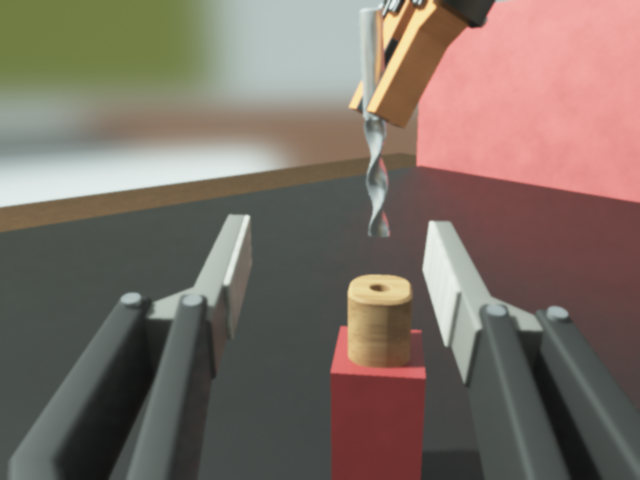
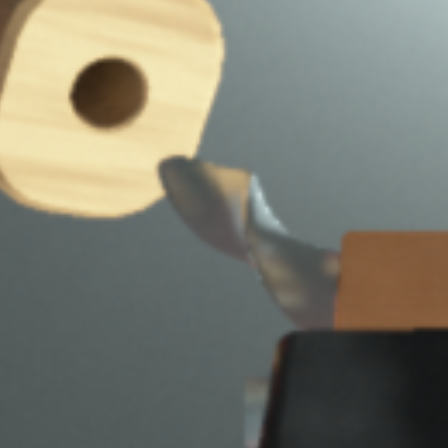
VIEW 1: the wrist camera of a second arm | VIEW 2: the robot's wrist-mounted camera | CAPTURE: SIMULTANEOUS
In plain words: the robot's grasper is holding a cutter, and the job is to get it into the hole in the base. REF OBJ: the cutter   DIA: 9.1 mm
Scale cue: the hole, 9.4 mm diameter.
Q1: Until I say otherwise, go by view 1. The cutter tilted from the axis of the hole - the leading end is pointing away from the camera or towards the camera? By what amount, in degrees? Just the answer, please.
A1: away, 2°
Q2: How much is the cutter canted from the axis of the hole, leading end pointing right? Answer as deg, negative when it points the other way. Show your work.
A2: Leading end at (379, 235)
50 mm back along its center line: (374, 119)
If it were straight, that would be at (381, 119)
The difference has a component of 6.4 px left
At about 2.46 px/mm, that's 6.4 / 2.46 = 2.6 mm
Its rear end leans asin(2.6 / 50) = 3° that way, so its leading end points right
Final answer: 3
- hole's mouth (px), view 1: (380, 287)
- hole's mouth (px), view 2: (108, 94)
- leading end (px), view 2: (190, 174)
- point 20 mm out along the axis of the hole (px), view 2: (167, 156)
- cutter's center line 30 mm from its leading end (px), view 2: (319, 284)
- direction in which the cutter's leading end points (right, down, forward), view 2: [-0.54, -0.37, 0.76]
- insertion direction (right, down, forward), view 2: [-0.48, -0.40, 0.78]
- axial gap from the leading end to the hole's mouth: 24.4 mm
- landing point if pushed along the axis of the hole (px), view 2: (116, 97)
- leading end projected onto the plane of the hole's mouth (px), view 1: (378, 287)
